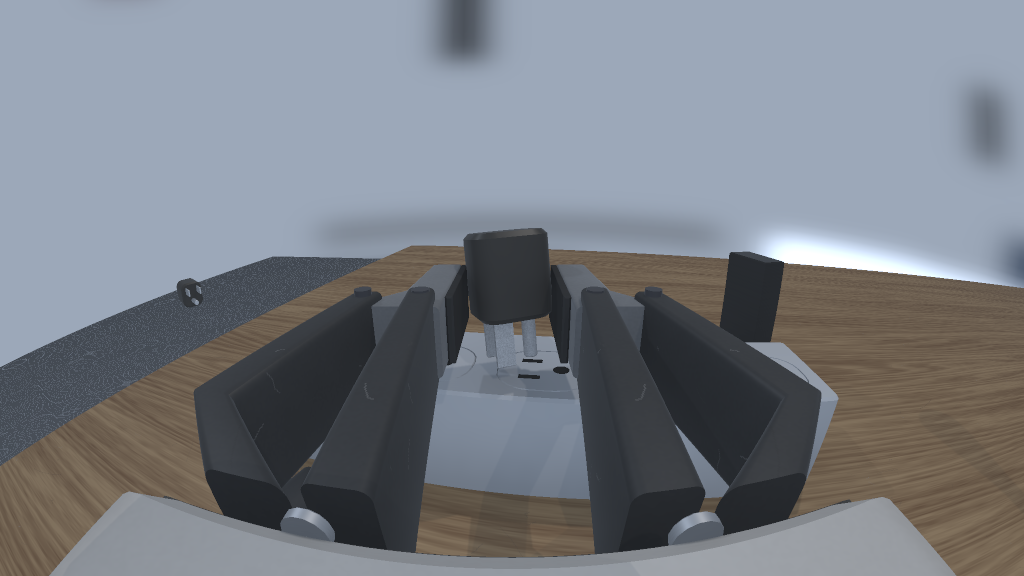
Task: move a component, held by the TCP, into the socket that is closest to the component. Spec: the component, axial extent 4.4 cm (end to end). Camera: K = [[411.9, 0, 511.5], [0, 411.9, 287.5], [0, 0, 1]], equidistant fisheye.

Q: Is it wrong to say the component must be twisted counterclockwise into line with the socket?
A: Yes
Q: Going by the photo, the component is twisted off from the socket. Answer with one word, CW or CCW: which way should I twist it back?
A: CW
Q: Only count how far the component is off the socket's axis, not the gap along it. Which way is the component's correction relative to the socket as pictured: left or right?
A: Right
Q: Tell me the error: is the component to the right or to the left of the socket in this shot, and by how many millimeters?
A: To the left, 10.7 millimeters
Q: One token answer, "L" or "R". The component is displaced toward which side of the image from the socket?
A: L
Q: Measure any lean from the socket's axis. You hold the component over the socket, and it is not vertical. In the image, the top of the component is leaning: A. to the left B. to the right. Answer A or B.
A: A
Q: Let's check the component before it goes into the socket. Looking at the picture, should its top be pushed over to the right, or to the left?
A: Right
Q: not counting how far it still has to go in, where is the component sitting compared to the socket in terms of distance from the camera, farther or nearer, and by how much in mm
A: nearer, 3.0 mm
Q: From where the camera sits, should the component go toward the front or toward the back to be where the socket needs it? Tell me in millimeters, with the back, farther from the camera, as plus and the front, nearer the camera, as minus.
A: +3.0 mm
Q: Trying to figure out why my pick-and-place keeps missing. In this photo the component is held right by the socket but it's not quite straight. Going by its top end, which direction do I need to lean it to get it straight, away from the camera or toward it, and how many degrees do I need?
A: Toward the camera, 6°
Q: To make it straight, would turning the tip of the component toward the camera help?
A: No
